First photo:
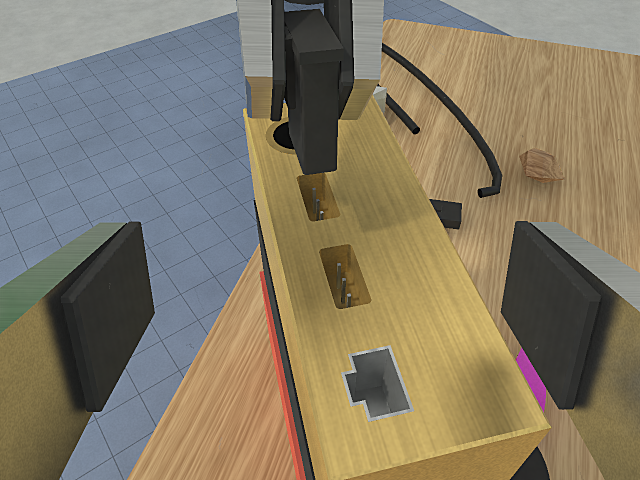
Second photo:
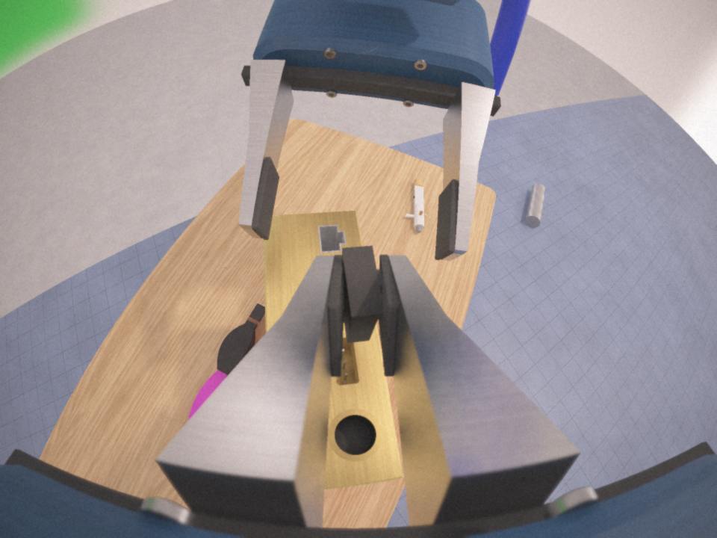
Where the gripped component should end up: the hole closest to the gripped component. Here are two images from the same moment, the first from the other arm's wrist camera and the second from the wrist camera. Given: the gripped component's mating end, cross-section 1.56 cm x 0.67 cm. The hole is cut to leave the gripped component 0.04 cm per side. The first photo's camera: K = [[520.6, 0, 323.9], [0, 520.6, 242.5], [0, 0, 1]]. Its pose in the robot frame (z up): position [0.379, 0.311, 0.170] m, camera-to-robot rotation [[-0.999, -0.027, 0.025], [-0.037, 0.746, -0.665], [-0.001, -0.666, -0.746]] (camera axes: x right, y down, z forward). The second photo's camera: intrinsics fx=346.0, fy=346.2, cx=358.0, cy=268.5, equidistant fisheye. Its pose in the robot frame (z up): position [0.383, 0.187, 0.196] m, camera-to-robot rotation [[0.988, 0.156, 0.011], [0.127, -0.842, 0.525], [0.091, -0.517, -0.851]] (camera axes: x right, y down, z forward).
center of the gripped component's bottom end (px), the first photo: (311, 151)
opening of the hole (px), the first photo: (317, 195)
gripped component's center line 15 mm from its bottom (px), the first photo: (310, 82)
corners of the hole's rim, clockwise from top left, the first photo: (295, 176), (324, 171), (341, 216), (309, 222)
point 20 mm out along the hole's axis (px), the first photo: (316, 126)
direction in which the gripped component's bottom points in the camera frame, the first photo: [-0.01, 0.71, 0.70]
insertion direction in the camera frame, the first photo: [0.00, 0.67, 0.75]
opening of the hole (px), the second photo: (345, 360)
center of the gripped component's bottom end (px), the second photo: (354, 316)
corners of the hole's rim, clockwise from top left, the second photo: (331, 338), (352, 336), (359, 383), (336, 385)
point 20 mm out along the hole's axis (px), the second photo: (349, 340)
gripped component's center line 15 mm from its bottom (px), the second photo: (359, 296)
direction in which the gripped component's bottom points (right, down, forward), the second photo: [-0.08, 0.46, 0.88]
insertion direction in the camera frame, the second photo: [-0.09, 0.52, 0.85]
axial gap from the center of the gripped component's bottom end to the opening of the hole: 20 mm
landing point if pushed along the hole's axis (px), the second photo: (350, 339)
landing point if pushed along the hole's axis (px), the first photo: (313, 219)
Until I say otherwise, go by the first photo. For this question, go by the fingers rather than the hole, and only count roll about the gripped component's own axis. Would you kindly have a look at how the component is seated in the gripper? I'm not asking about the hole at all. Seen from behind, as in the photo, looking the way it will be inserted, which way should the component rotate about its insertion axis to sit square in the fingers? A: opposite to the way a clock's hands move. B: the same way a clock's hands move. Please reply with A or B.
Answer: B
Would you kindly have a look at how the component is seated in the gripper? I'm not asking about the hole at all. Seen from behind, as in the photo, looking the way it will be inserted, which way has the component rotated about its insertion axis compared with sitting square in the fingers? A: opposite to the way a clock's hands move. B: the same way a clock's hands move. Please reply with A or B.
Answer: A
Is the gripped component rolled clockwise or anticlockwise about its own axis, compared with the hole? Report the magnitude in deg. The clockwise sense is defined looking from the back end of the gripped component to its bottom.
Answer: 0.0 deg
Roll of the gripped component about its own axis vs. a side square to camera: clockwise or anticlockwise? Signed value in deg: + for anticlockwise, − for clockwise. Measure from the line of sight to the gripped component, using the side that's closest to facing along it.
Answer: 11.9
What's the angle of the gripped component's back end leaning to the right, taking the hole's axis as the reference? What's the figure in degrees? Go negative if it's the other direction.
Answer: 0.4
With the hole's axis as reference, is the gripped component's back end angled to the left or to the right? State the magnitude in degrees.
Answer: 0.4 deg right
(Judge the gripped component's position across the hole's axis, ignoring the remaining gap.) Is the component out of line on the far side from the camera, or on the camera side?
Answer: On the camera side, 8 mm.
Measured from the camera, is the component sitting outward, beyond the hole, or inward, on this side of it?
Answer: Inward
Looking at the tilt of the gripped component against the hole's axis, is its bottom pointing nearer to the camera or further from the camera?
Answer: nearer
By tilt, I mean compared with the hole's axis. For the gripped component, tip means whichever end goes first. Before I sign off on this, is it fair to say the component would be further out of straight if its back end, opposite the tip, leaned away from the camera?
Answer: Yes
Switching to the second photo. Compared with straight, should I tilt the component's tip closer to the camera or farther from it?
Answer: Closer to the camera.
